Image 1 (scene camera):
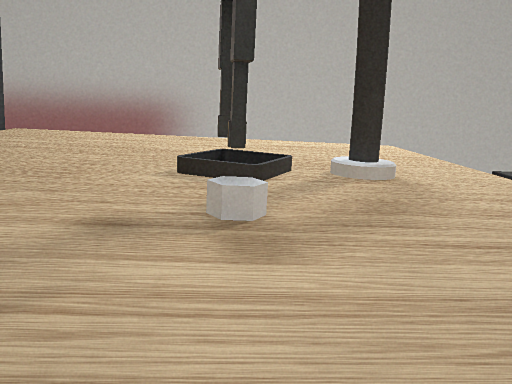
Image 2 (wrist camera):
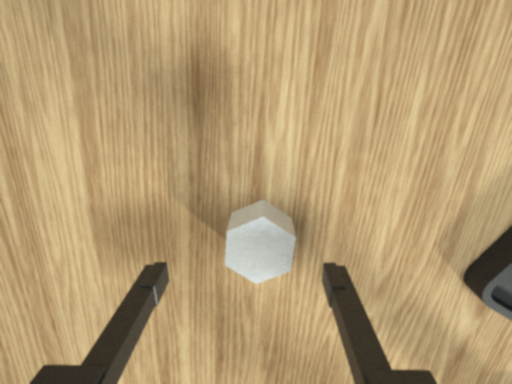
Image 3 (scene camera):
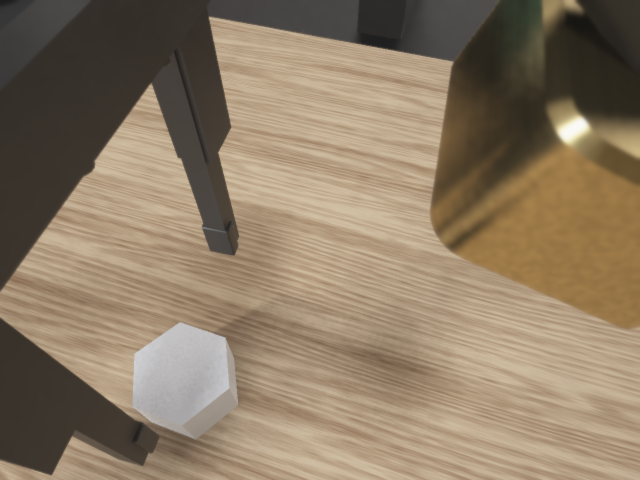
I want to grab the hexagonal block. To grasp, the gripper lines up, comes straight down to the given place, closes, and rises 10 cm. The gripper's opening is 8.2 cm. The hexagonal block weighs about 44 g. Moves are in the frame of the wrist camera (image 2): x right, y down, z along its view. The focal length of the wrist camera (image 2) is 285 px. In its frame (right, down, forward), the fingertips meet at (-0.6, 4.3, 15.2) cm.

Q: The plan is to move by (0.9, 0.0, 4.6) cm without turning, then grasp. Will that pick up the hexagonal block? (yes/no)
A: yes
